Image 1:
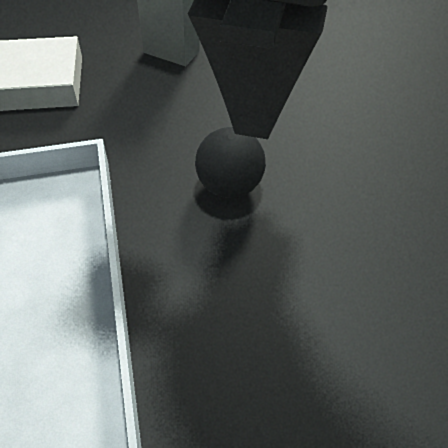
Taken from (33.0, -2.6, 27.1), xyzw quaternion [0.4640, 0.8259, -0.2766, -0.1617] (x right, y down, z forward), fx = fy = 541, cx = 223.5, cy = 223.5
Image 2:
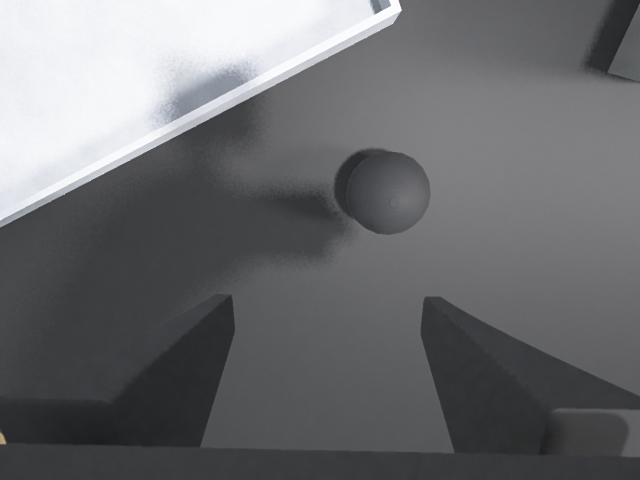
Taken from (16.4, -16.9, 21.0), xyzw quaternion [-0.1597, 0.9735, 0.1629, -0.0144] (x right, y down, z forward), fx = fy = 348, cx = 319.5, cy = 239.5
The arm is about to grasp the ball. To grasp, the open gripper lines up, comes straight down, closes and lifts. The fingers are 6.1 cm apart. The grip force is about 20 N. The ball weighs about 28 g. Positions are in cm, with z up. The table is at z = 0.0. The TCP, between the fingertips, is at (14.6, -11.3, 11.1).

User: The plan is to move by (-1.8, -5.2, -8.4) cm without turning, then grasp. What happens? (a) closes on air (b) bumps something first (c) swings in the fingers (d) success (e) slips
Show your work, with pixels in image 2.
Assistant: Open fingertips: (333, 153) and (453, 154)
Their height above the table: 2.7 cm
Way in: clear.
The fingers overlap it by 1.2 cm from their tips.
They meet a corner or a slope.
That's too steep for friction to hold.
Answer: e

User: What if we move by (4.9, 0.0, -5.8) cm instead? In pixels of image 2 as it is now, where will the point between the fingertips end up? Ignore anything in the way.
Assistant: (229, 219)

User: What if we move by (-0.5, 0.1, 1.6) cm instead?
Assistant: (341, 350)
